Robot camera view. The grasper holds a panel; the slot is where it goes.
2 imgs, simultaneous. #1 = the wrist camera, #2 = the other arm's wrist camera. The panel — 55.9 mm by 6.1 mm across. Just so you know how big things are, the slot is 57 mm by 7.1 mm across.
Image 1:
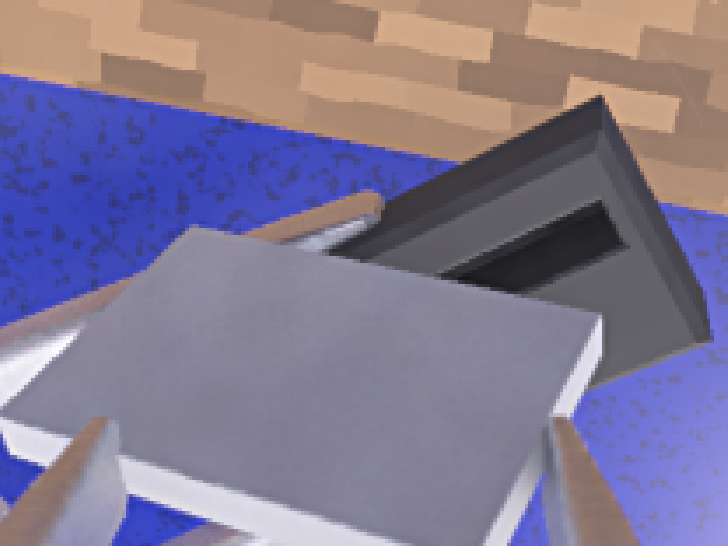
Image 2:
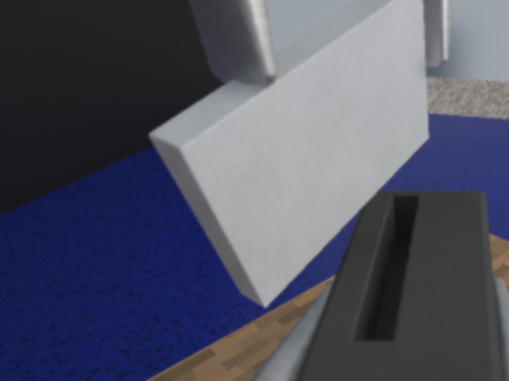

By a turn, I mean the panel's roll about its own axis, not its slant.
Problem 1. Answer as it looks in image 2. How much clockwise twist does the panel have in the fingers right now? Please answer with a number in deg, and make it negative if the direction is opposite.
-4
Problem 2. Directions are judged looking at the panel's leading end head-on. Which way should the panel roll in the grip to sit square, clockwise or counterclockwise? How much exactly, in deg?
Counterclockwise, 4 degrees
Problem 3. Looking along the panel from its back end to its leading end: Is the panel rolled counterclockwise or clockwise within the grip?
Counterclockwise
